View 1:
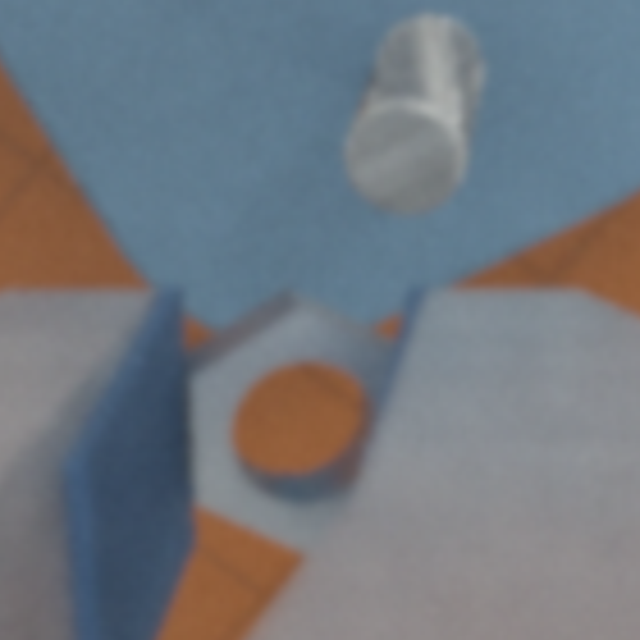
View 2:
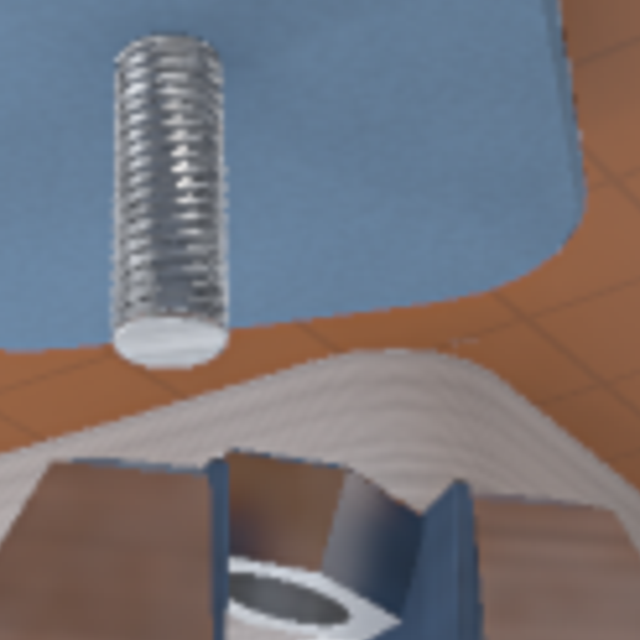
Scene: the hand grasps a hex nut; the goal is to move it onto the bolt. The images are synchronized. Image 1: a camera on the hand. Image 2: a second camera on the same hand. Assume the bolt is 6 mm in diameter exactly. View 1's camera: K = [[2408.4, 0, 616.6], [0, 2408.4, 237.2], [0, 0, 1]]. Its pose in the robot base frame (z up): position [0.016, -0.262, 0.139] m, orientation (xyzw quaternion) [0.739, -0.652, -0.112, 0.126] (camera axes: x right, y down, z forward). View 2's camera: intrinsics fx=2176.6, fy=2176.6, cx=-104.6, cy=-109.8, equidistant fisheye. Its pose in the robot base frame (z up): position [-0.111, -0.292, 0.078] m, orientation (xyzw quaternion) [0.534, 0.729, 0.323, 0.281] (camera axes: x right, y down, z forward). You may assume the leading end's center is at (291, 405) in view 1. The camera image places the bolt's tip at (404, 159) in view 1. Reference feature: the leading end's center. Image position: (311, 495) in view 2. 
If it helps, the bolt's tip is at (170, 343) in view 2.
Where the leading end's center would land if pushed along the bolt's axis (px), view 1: (320, 314)

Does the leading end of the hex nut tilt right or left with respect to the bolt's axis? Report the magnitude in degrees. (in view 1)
11 degrees left

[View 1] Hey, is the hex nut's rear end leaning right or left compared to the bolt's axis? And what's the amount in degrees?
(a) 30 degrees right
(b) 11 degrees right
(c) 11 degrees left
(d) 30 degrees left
b
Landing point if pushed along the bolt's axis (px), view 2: (303, 276)
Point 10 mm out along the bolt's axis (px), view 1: (385, 226)
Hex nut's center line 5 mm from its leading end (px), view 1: (305, 432)

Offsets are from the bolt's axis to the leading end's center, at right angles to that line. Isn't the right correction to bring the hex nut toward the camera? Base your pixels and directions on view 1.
Yes

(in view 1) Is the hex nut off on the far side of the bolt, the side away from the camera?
Yes

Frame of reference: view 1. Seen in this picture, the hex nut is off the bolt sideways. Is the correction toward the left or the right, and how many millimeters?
Toward the right, 1.7 mm

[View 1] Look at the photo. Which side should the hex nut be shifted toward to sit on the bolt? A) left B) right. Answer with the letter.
B

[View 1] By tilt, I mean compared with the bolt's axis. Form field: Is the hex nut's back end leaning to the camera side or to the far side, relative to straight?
The back end leans 13° to the camera side.
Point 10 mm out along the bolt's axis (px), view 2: (169, 526)
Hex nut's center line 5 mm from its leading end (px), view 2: (281, 597)
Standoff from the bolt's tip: 1.14 cm

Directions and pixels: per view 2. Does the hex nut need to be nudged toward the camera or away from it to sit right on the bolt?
Away from it
